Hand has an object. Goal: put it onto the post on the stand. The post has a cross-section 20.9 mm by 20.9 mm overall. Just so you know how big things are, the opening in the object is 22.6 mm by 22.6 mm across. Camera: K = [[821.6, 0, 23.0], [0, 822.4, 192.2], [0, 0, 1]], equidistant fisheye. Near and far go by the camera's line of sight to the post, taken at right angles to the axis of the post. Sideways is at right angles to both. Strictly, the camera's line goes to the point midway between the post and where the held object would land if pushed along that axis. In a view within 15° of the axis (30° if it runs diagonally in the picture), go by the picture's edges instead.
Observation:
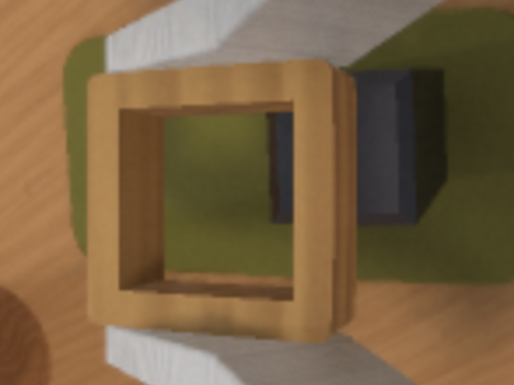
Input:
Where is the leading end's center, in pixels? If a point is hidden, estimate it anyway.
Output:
(241, 199)
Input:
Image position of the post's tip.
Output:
(336, 150)
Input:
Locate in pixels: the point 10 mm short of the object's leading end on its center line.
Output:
(213, 200)
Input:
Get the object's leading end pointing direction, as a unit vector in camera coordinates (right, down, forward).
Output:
[0.58, -0.01, 0.82]
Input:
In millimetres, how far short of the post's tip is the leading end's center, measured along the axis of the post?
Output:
Can't tell exactly from nearly end-on: roughly 0 to 10 mm. A look from the side would help.
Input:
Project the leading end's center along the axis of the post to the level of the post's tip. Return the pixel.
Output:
(257, 191)
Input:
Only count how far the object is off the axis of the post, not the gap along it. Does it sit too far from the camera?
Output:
Yes.
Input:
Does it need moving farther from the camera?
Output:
No.
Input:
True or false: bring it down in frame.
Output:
False
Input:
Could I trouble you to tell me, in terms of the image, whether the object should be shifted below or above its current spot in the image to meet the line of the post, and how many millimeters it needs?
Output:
Above, 0.8 mm
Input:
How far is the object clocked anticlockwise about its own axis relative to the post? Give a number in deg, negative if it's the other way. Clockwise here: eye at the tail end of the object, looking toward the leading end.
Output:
0
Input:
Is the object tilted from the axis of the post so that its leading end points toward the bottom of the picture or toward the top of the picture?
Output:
Down
